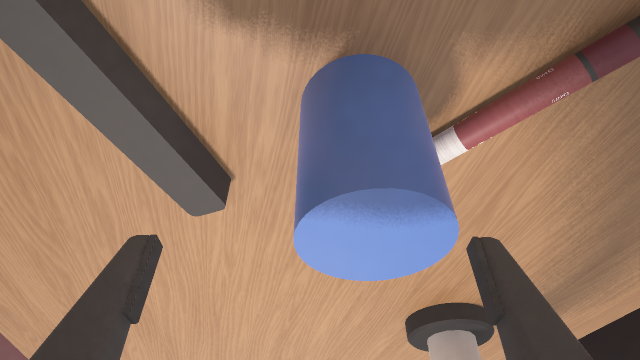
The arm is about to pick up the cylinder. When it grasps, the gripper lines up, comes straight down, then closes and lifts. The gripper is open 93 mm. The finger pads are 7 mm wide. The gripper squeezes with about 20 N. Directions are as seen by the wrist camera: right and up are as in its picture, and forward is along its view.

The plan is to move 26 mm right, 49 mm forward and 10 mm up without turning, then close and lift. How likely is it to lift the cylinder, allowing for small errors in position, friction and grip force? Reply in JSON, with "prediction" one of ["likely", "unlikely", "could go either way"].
{"prediction": "likely"}

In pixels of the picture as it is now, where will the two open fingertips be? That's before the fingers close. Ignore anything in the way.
(268, 199) and (484, 201)

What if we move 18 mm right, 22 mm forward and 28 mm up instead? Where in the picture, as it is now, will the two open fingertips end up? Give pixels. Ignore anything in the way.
(235, 151) and (493, 153)

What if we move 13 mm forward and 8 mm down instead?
(177, 258) and (454, 260)

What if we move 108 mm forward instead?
(238, 211) and (396, 212)

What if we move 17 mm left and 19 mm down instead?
(102, 304) and (411, 305)

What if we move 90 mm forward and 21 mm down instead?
(231, 252) and (403, 253)

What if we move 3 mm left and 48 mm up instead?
(150, 81) and (458, 84)
